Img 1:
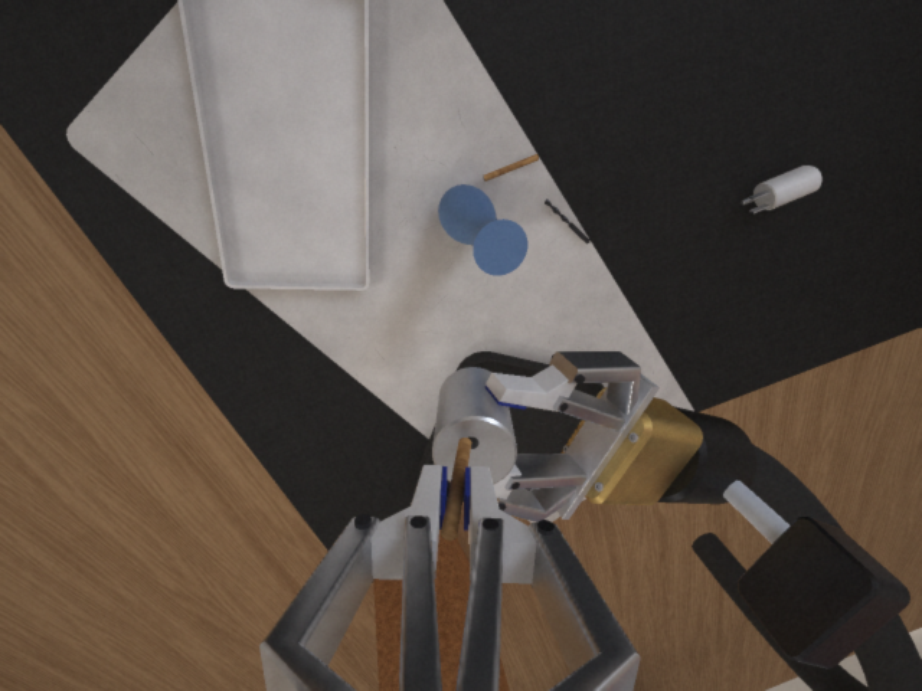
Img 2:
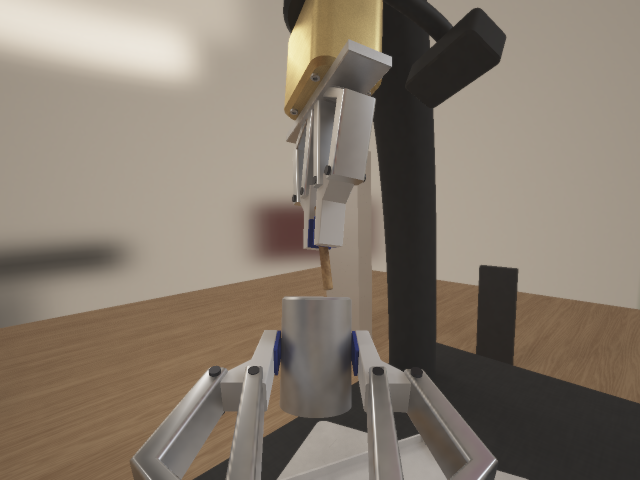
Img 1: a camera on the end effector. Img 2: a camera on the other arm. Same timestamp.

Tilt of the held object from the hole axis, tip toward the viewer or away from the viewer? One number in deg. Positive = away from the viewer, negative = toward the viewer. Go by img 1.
-5
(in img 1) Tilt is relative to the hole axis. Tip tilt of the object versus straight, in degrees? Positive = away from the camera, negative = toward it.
-5°
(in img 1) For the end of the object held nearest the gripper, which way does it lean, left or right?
left
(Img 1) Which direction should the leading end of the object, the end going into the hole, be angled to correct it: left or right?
left
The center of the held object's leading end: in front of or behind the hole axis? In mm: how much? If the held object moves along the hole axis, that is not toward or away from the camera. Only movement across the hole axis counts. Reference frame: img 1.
In front, 2.9 mm
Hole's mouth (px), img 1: x=471, y=442
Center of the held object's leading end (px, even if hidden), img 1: x=465, y=441
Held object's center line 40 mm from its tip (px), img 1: x=451, y=518
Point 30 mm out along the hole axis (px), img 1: x=472, y=490
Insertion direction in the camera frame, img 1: [0.01, -0.37, 0.93]
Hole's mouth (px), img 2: x=325, y=297
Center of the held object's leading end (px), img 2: x=328, y=289
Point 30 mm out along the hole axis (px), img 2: x=326, y=239
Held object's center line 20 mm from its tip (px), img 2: x=324, y=253
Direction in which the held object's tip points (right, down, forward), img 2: [0.11, 0.98, -0.19]
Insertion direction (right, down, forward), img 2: [-0.01, 0.99, -0.13]
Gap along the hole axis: 3.7 mm
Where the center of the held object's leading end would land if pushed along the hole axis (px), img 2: x=328, y=296
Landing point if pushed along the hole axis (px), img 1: x=465, y=436
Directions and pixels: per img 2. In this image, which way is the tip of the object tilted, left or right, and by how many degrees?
Right, 7 degrees
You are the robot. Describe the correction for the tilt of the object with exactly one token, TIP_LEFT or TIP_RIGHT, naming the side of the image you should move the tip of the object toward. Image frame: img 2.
TIP_LEFT
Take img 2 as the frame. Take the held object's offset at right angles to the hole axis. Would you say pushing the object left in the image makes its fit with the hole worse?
No
